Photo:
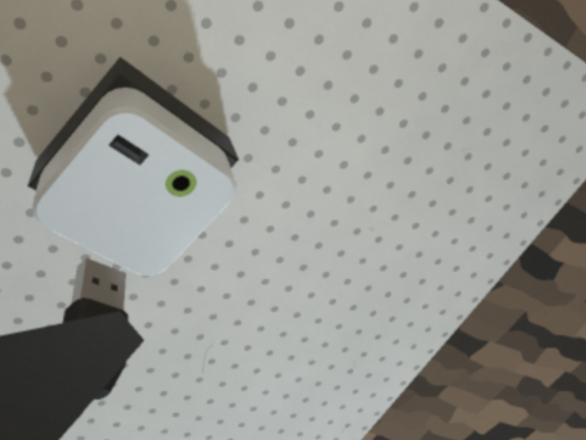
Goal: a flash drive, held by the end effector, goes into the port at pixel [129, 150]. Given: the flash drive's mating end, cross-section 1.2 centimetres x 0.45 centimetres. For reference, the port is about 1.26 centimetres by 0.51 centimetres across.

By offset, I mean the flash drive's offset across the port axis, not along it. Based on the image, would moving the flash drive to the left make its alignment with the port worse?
Yes

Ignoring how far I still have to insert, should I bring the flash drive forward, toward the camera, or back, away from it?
I should bring it forward.

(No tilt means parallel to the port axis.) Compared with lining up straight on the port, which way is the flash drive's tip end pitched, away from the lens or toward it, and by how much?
Toward the lens, 14°

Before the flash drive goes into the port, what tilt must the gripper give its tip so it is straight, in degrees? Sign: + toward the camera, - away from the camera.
-14°
